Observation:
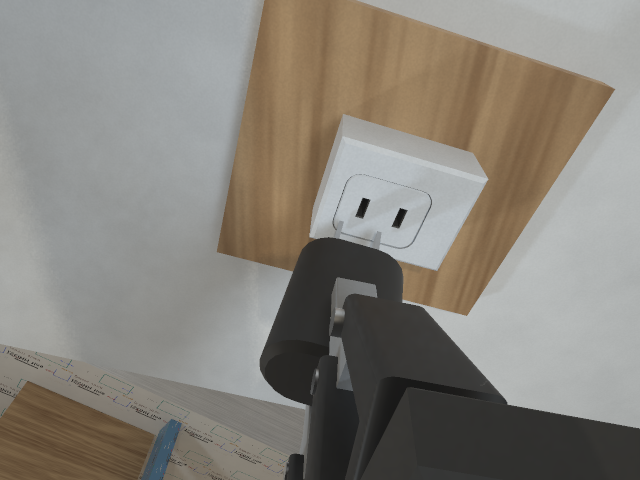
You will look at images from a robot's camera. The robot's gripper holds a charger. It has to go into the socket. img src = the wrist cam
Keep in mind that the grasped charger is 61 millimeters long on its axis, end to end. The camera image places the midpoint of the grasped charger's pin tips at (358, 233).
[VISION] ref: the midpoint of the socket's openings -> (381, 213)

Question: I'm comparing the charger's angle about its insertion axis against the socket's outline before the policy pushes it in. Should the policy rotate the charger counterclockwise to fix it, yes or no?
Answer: No.

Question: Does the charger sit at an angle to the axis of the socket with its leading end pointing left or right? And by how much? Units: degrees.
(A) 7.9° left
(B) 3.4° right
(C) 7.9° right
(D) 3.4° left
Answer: C

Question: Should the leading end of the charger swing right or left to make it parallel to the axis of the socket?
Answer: Left

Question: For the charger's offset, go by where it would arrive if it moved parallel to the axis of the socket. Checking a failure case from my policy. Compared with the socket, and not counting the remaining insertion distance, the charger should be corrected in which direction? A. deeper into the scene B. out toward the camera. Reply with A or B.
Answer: B

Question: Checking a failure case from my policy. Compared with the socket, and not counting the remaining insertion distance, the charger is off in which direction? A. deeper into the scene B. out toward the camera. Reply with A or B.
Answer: A

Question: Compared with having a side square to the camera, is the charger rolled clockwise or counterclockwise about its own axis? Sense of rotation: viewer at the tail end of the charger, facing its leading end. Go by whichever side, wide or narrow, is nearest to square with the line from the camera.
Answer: Clockwise

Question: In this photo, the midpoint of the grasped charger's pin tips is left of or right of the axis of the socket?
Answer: Left
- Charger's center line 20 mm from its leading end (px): (350, 270)
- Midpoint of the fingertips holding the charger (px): (340, 330)
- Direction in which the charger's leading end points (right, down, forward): [0.19, -0.56, 0.81]
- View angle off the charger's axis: 34.0°
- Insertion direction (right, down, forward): [0.05, -0.56, 0.83]
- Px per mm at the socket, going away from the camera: 2.6
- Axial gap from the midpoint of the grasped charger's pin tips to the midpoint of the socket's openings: 2.7 mm
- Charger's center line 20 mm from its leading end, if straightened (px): (359, 270)
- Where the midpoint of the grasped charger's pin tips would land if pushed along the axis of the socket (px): (358, 228)
